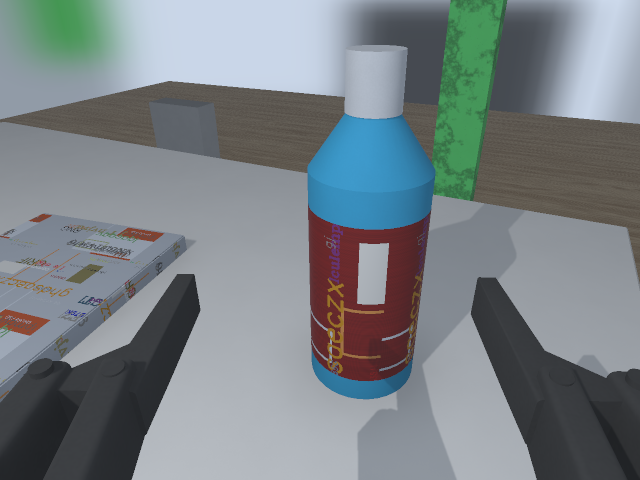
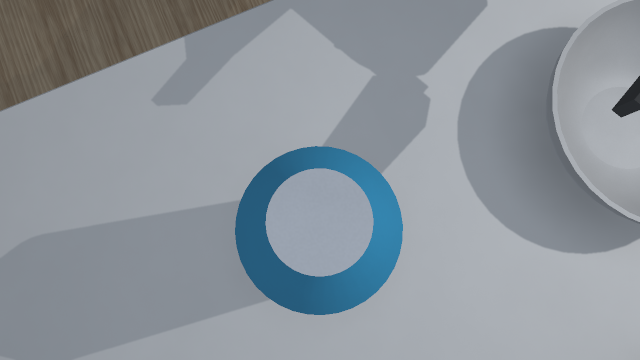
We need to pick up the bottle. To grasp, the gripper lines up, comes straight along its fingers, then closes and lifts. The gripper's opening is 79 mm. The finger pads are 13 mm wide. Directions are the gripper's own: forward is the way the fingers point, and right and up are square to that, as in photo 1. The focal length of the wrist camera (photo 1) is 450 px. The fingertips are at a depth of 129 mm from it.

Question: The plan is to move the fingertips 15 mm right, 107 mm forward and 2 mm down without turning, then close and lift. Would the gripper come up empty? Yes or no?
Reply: No
